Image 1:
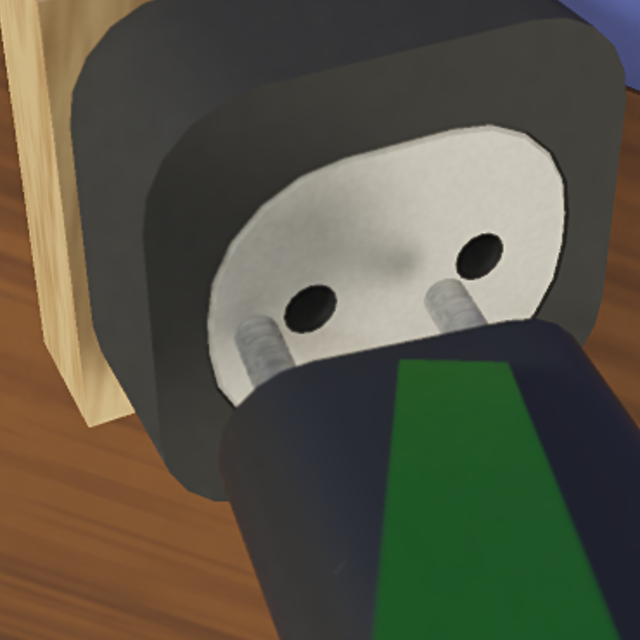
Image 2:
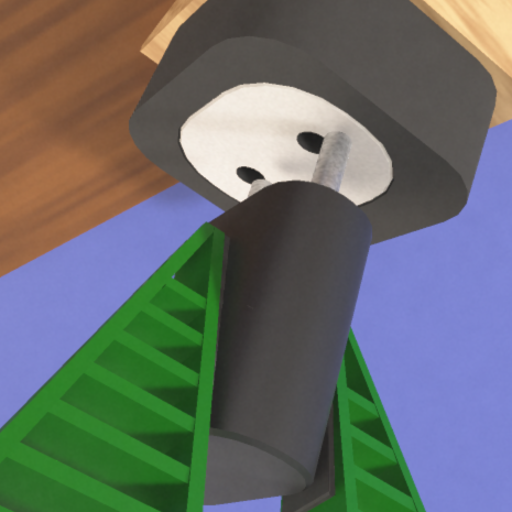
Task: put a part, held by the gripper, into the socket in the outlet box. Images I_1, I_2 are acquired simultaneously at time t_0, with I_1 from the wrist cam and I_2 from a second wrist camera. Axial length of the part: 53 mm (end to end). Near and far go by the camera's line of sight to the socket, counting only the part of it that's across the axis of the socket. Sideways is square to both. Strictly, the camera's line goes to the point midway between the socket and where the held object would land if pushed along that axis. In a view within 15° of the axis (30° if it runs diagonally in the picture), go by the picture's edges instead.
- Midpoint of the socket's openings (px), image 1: (397, 282)
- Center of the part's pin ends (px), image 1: (350, 311)
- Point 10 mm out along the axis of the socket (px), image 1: (447, 340)
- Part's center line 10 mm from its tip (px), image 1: (385, 377)
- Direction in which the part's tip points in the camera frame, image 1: [-0.34, -0.52, 0.79]
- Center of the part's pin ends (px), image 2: (299, 163)
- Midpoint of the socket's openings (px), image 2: (280, 160)
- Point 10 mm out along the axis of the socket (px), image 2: (260, 208)
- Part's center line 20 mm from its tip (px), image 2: (268, 263)
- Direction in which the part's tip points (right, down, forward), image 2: [0.28, -0.80, 0.52]
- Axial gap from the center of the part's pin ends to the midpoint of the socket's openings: 2.7 mm
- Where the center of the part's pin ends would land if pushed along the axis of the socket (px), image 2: (305, 150)
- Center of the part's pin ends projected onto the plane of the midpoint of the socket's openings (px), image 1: (338, 296)
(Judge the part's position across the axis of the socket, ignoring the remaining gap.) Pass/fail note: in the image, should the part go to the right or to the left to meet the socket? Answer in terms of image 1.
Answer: To the right
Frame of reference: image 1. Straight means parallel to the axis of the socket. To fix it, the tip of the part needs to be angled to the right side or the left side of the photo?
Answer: It needs to be angled to the left side.
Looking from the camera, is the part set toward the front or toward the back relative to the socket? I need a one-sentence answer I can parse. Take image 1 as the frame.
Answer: It is set toward the front.
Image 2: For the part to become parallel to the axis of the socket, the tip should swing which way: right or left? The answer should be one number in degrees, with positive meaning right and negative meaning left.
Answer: 3
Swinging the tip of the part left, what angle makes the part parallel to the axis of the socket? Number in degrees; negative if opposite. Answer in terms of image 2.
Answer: -3
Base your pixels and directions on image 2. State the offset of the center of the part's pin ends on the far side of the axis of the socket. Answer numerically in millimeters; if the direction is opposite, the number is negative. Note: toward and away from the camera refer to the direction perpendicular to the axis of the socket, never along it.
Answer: -5.7
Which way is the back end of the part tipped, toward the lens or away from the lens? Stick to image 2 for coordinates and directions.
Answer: Toward the lens
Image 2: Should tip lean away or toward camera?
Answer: toward
